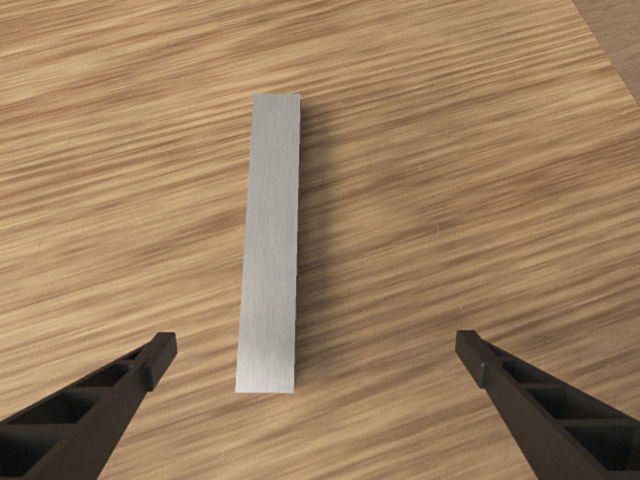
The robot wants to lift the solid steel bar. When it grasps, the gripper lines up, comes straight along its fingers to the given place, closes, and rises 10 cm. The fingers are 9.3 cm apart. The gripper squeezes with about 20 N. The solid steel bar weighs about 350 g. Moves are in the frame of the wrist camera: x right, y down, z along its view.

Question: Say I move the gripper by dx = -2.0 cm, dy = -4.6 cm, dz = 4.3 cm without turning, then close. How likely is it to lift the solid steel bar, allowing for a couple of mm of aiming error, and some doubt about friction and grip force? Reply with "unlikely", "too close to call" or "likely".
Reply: likely

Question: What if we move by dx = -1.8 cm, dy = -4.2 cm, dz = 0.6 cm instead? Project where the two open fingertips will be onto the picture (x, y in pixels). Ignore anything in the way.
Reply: [131, 218] and [396, 217]

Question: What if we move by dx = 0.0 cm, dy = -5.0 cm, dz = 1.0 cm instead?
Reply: [188, 197] and [445, 196]
